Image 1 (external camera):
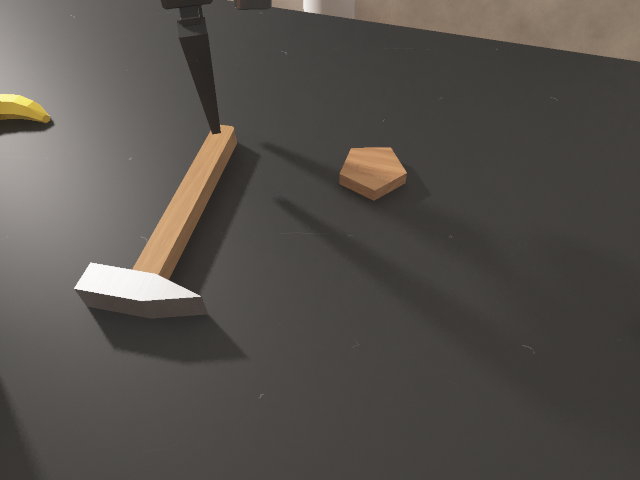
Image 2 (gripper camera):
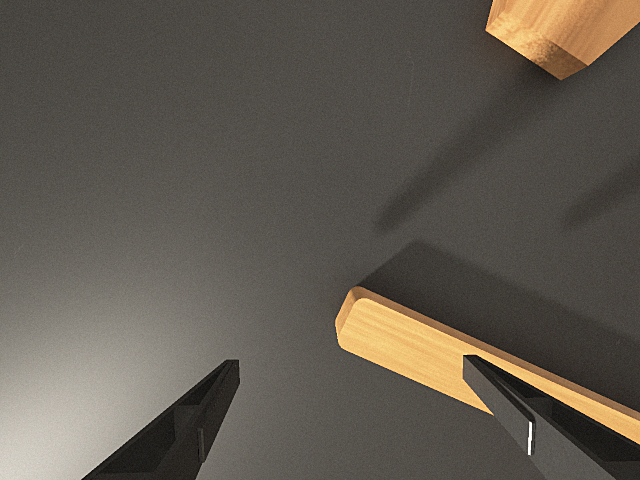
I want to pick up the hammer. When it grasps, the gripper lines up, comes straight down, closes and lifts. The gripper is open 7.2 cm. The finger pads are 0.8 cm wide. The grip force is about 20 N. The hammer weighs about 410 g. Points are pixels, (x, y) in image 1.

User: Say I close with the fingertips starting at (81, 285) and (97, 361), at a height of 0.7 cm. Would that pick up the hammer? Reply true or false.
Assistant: false
